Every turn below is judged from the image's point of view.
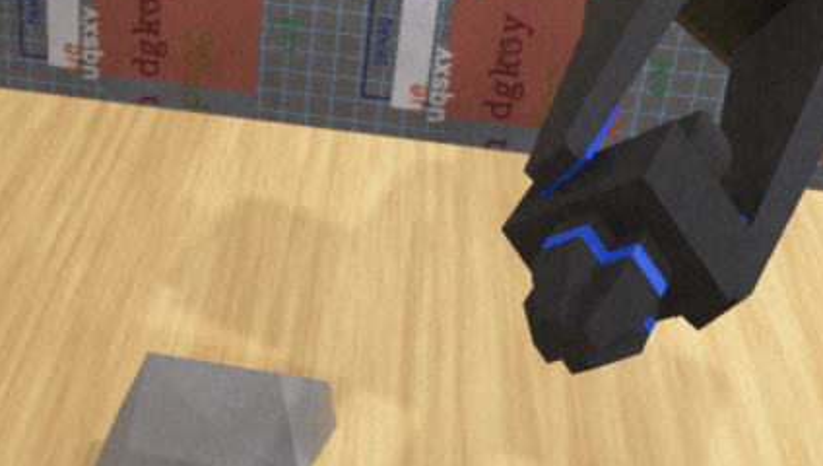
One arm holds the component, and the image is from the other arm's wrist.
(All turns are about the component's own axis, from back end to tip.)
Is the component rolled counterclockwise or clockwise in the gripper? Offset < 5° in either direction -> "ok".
Clockwise
